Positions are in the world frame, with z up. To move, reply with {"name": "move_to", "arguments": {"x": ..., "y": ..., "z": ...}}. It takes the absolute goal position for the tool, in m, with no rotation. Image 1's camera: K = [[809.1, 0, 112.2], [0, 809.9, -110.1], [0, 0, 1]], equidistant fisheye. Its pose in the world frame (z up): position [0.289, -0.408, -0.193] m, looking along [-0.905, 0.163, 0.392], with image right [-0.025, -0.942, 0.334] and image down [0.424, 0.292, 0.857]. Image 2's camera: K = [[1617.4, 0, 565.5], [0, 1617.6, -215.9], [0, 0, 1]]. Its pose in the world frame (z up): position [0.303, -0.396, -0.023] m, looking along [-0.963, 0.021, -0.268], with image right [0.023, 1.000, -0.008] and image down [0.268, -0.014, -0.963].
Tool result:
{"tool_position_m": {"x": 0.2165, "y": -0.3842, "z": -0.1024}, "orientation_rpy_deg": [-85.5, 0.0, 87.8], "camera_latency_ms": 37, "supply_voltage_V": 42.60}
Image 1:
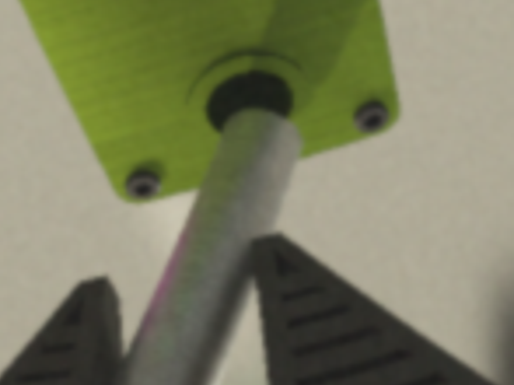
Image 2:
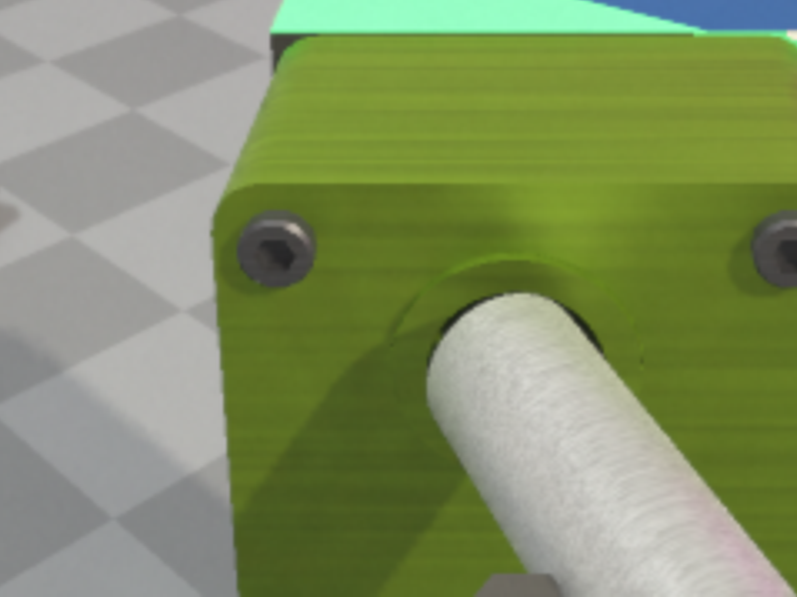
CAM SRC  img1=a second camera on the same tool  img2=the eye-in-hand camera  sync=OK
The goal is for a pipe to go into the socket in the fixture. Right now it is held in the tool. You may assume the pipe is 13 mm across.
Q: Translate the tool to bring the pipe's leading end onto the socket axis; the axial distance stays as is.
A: {"name": "move_to", "arguments": {"x": 0.2165, "y": -0.3835, "z": -0.1058}}
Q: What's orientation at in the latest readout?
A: [-85.5, 0.0, 87.8]
